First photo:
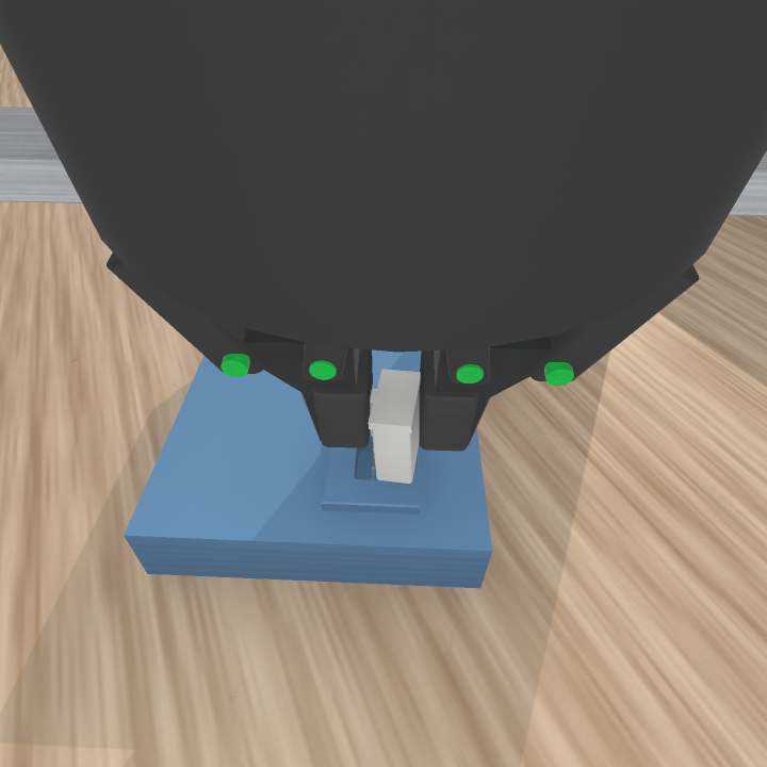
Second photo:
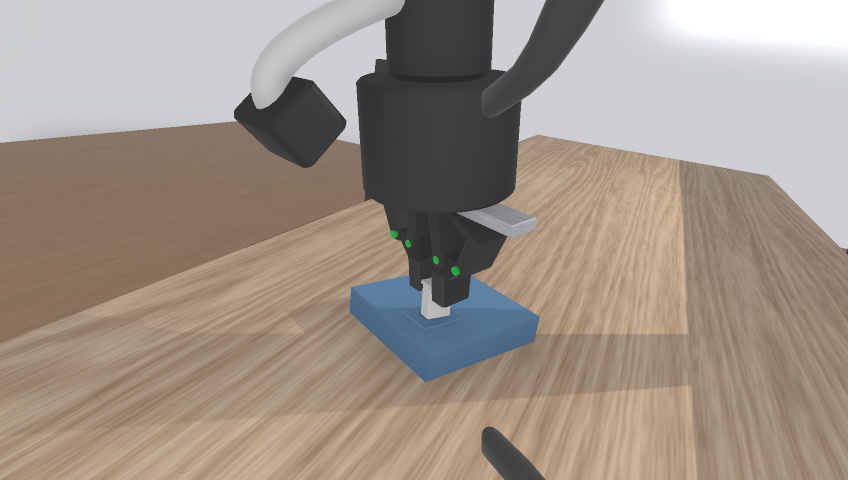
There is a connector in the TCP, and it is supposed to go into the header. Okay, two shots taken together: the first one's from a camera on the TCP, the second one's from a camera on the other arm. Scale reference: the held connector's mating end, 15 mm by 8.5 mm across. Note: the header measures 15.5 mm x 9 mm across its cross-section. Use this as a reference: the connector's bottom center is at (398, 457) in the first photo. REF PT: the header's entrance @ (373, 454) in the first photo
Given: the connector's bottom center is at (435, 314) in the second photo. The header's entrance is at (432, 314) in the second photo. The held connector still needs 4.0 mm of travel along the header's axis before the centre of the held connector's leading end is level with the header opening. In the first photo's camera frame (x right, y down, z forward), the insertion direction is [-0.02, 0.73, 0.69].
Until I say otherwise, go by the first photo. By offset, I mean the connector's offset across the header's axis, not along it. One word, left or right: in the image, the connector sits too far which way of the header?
right
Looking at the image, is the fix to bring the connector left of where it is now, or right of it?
The fix is to bring it left.
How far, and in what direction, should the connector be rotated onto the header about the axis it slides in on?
8 degrees counterclockwise
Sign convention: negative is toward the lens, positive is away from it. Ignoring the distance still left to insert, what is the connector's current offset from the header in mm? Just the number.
-4
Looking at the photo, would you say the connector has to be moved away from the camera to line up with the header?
Yes
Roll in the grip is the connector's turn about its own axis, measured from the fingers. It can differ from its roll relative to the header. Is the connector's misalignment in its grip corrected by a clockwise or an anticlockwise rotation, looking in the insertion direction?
Anticlockwise
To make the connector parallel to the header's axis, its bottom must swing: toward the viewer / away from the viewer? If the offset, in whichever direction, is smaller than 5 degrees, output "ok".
ok
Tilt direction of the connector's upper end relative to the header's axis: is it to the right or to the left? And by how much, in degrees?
4 degrees left
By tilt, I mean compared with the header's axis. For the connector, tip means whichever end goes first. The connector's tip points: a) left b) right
b
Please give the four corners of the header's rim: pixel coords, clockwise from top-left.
(358, 431), (392, 432), (390, 480), (353, 479)
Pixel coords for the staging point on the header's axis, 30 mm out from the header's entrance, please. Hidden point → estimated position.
(374, 366)
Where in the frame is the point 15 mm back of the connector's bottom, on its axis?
(396, 415)
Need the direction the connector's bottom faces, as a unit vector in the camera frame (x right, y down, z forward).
[0.05, 0.72, 0.69]
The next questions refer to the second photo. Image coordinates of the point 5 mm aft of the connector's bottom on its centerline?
(435, 306)
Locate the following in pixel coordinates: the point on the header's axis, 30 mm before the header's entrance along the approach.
(439, 268)
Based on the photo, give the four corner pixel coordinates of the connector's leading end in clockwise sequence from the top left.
(420, 313), (442, 309), (450, 315), (427, 319)
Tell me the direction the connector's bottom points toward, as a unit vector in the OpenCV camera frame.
[-0.07, 0.95, 0.30]
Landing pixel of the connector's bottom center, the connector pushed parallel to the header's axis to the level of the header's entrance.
(434, 320)
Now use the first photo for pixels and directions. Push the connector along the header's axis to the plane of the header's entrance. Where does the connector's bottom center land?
(398, 467)
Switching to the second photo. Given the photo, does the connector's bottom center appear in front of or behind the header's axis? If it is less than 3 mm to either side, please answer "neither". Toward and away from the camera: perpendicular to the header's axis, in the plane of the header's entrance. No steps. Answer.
in front
